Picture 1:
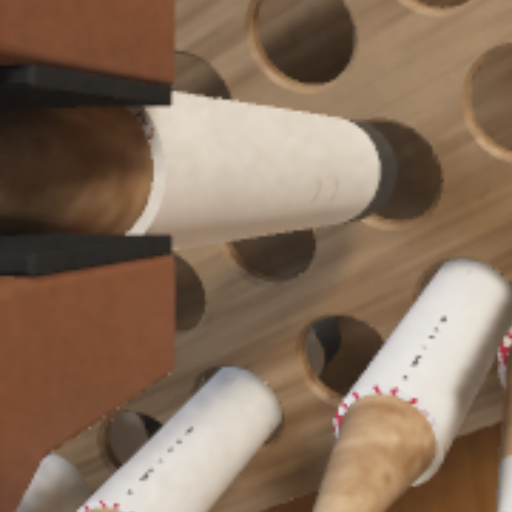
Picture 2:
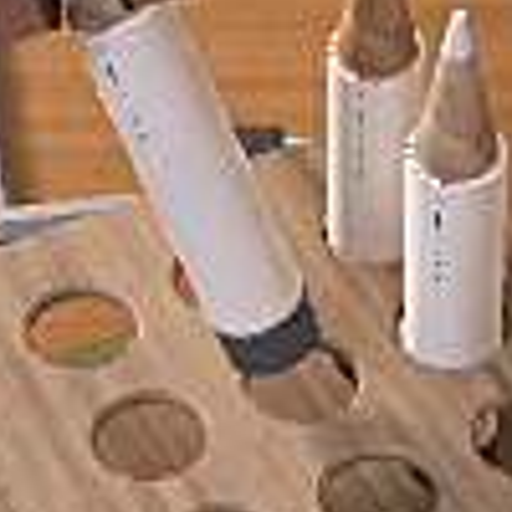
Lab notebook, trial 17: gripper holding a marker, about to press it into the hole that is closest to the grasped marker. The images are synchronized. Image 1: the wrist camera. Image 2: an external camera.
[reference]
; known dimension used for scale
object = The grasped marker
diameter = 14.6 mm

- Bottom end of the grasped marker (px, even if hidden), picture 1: (349, 170)
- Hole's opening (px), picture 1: (386, 175)
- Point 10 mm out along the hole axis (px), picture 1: (361, 198)
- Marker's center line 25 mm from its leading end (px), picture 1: (282, 170)
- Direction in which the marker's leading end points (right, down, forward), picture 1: [0.19, 0.00, 0.98]
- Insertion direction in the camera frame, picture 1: [0.26, -0.32, 0.91]
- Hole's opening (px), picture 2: (303, 378)
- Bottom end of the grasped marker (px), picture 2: (276, 345)
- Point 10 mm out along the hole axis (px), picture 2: (302, 331)
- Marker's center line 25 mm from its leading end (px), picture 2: (217, 219)
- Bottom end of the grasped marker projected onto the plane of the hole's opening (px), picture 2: (277, 387)
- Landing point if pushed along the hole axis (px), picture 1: (372, 151)

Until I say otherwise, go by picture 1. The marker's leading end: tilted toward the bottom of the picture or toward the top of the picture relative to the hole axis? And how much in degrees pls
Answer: Down, 19°

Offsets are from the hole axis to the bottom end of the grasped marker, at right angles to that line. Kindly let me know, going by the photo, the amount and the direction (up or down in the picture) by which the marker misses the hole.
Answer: Up, 3.7 mm

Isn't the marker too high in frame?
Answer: Yes

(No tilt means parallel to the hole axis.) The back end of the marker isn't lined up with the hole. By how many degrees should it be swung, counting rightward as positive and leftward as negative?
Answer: -4°

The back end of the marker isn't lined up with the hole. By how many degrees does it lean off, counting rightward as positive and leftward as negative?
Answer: +4°

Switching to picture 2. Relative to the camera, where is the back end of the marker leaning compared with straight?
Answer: Away from the camera

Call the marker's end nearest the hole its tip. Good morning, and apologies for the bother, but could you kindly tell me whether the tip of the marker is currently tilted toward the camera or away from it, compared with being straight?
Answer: Toward
